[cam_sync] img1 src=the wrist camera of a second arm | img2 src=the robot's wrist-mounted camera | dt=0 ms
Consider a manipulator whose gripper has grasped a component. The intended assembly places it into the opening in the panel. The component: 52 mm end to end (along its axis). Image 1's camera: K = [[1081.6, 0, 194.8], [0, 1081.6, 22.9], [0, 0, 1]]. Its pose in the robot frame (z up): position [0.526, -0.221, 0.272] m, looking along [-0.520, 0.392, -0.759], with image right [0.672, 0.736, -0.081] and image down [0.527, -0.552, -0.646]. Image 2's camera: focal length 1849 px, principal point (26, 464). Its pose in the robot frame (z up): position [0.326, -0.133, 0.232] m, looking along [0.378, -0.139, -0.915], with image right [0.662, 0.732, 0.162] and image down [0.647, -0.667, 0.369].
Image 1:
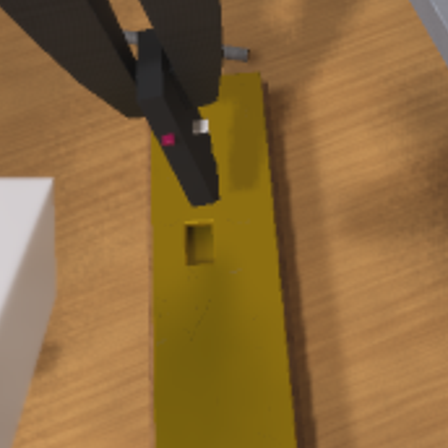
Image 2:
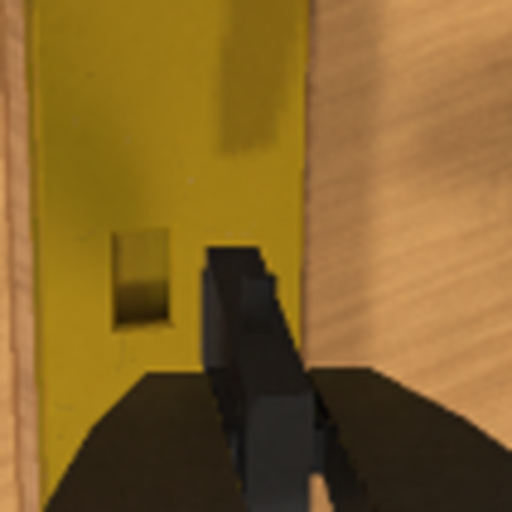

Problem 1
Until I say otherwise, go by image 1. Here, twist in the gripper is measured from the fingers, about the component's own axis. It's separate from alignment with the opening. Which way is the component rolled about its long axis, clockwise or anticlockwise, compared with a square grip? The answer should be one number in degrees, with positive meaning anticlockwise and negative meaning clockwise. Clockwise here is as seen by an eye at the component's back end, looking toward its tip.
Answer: 0
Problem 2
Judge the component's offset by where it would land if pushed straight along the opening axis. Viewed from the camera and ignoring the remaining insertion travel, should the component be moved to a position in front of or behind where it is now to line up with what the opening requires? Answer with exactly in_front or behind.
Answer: in_front
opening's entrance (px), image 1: (199, 242)
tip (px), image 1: (208, 184)
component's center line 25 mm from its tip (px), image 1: (182, 131)
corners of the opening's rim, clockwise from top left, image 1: (185, 223), (212, 221), (214, 261), (187, 263)
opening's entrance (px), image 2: (144, 280)
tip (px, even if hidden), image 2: (225, 312)
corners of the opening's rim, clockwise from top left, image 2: (115, 234), (172, 230), (172, 324), (116, 328)
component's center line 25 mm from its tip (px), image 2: (247, 389)
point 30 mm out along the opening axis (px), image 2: (204, 356)
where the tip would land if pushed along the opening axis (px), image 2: (175, 256)
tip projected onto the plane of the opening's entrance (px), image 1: (214, 231)
